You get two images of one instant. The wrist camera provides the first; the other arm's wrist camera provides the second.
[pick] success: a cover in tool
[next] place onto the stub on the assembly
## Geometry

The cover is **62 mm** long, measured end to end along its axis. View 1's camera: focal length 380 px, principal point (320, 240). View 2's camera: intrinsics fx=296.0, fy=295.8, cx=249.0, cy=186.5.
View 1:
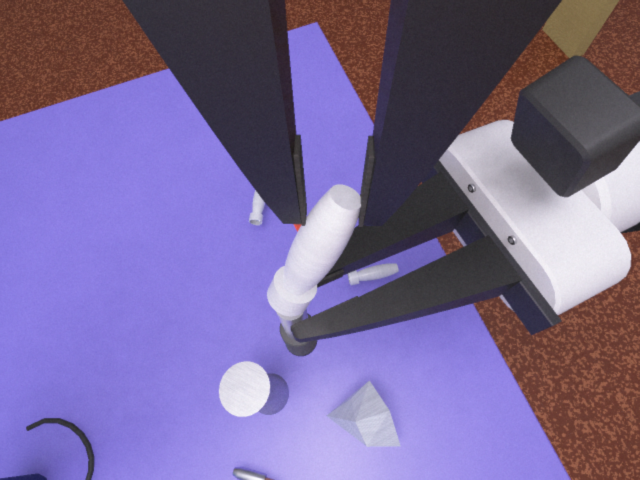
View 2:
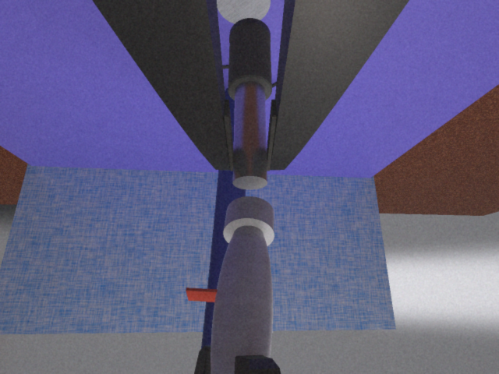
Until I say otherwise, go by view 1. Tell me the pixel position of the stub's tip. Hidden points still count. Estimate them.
(290, 305)
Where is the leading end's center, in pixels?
(287, 297)
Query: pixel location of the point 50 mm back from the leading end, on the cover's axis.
(331, 222)
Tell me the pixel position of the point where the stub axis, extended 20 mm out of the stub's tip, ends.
(286, 291)
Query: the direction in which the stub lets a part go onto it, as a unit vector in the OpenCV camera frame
[0.02, 0.43, 0.90]
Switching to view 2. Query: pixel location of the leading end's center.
(250, 212)
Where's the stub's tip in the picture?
(250, 183)
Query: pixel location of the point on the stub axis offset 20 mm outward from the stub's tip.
(250, 231)
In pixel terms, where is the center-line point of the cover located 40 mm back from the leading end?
(243, 314)
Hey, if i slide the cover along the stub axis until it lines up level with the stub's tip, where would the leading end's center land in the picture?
(250, 183)
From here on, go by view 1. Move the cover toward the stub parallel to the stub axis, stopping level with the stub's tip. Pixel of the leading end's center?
(290, 305)
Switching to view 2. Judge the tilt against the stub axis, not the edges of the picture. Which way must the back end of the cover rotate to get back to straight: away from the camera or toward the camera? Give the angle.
Away from the camera, 25°
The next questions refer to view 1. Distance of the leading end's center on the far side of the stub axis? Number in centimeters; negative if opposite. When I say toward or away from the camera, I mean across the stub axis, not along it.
-0.01
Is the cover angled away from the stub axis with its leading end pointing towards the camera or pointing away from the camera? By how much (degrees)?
towards, 7°
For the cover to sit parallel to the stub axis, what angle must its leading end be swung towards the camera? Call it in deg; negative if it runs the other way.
-7
